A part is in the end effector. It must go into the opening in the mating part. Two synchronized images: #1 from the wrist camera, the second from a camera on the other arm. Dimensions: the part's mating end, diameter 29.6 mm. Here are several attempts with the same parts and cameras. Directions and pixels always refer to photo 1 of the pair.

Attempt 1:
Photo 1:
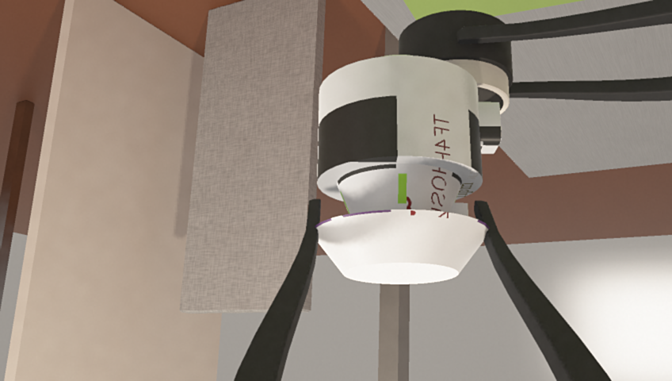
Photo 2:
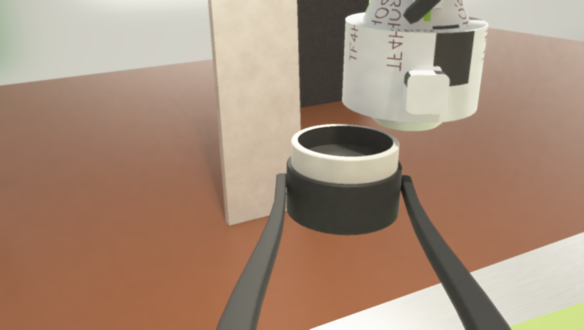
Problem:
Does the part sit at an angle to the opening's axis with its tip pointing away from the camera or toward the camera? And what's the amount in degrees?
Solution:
0°

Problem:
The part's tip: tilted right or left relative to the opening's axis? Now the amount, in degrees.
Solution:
left, 1°
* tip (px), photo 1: (397, 73)
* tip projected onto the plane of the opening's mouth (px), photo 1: (397, 71)

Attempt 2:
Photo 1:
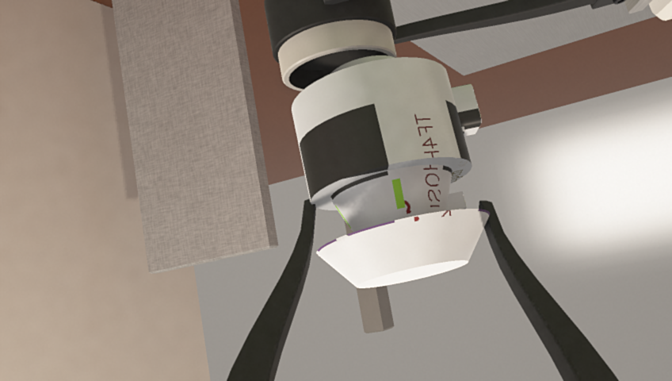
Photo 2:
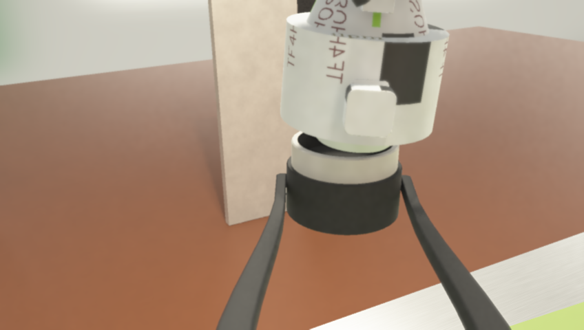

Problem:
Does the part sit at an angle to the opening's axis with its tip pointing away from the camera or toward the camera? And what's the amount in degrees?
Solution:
away, 4°

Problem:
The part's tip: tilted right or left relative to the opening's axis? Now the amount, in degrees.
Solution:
left, 2°
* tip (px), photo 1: (364, 73)
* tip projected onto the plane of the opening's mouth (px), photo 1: (362, 65)

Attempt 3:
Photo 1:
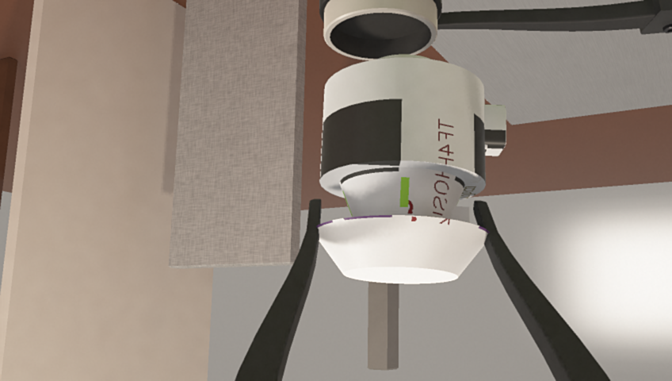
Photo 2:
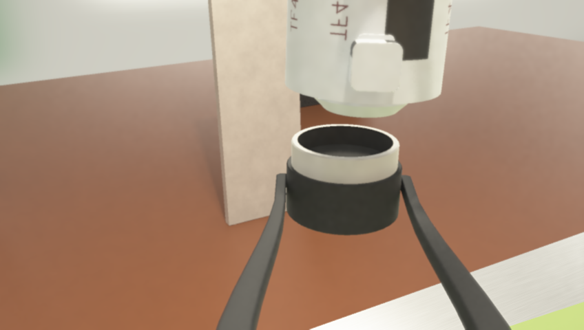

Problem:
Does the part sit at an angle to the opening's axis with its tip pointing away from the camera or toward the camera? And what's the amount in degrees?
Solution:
away, 2°

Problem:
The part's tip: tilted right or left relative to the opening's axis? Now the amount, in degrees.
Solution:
right, 2°
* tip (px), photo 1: (403, 71)
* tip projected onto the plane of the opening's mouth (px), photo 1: (403, 32)
